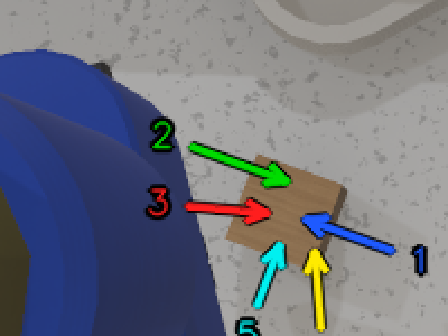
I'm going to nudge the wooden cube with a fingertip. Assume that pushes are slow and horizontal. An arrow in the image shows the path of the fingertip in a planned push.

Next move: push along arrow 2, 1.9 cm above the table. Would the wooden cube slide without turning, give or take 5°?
No

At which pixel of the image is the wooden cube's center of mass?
(289, 213)

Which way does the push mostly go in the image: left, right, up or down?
right

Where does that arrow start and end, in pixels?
From (192, 147) to (285, 180)
